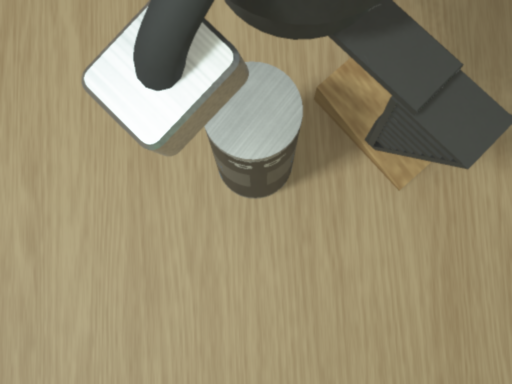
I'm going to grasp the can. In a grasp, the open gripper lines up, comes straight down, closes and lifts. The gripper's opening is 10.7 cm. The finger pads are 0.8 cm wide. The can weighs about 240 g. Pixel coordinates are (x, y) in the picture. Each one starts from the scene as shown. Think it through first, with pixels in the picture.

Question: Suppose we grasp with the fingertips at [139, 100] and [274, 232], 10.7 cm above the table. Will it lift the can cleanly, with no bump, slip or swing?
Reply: Way in: clear.
Between the pads: nothing. They close 0.5 cm to the side of it.
Answer: No

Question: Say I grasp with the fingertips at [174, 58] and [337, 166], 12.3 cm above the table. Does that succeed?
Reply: Way in: clear.
The fingers overlap it by 1.1 cm from their tips.
Width at the pads: 5.2 cm
Once gripped, the pads press on it head-on.
Weight: about 240 g
Center of mass: [253, 139], 0.3 cm horizontally from the middle of where it's gripped
The pads can hold that.
Answer: Yes

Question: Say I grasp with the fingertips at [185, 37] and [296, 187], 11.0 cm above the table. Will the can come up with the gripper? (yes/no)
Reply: Way in: clear.
The fingers overlap it by 2.4 cm from their tips.
Width at the pads: 5.3 cm
Once gripped, the pads press on it head-on.
Weight: about 240 g
Center of mass: [253, 139], 0.3 cm horizontally from the middle of where it's gripped
The pads can hold that.
Answer: yes

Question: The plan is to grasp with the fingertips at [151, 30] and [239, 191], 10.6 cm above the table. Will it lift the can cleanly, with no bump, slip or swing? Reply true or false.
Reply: Way in: clear.
The fingers overlap it by 2.8 cm from their tips.
They only catch its edge, so the first finger pushes it aside.
Answer: false

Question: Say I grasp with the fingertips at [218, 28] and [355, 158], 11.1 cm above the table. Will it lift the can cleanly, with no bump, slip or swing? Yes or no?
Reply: Way in: clear.
The fingers overlap it by 2.3 cm from their tips.
They meet a corner or a slope.
That's too steep for friction to hold.
Answer: No

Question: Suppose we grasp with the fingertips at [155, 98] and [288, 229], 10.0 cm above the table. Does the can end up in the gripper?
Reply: Way in: clear.
The fingers overlap it by 3.4 cm from their tips.
They only catch its edge, so the first finger pushes it aside.
Answer: No.
